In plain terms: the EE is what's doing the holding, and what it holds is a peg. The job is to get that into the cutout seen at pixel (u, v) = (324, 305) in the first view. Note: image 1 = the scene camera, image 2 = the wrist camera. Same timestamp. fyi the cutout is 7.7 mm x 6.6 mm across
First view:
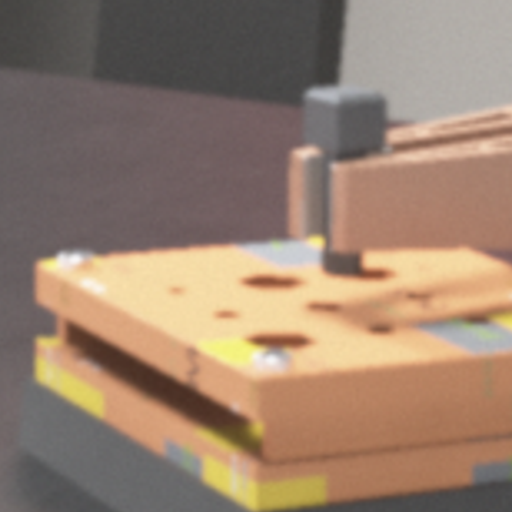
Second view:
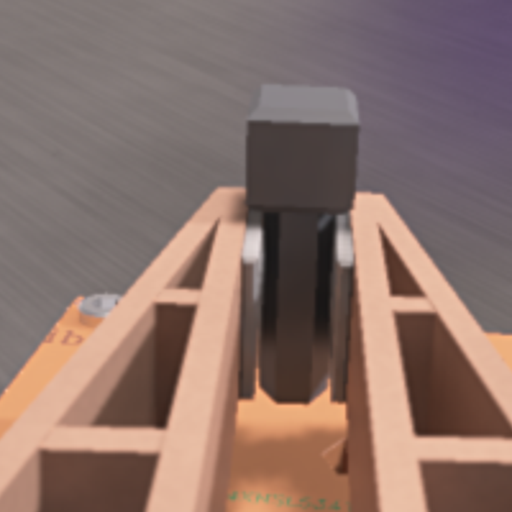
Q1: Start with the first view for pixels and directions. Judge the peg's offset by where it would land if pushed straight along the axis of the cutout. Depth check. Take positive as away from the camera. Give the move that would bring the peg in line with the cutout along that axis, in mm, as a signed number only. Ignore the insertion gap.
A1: +6.7
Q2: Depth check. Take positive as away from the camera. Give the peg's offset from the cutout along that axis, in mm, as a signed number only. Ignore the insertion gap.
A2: -6.7
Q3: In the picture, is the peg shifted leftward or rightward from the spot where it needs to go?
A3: It's shifted rightward.
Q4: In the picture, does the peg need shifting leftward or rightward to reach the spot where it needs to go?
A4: It needs shifting leftward.
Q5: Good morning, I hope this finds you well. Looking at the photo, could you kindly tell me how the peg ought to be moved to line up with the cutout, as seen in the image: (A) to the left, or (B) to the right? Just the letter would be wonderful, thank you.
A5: A
